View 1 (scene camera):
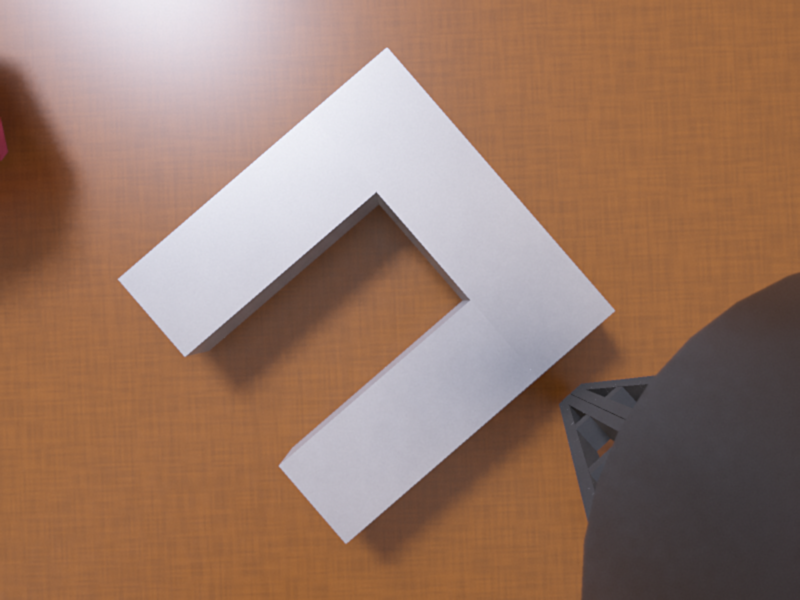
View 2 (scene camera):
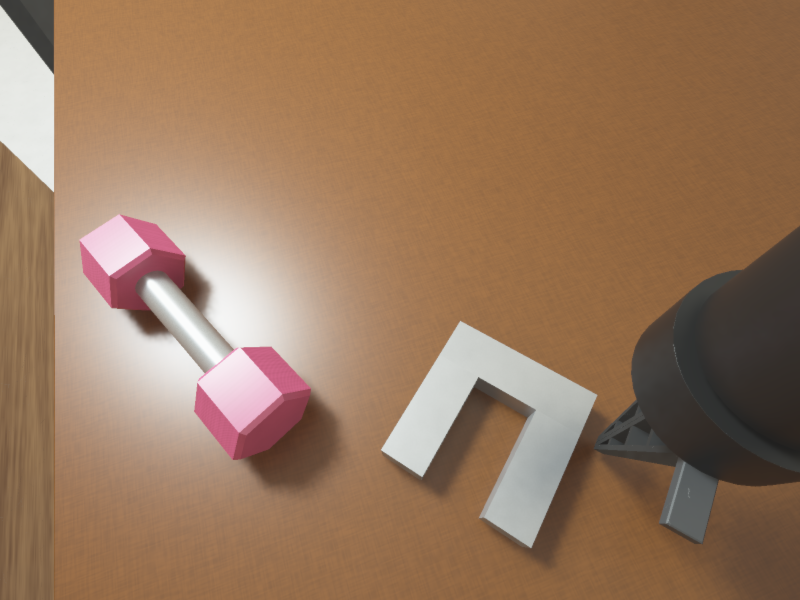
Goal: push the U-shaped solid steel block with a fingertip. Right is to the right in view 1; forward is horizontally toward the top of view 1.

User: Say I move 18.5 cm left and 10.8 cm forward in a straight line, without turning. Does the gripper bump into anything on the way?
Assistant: Yes.
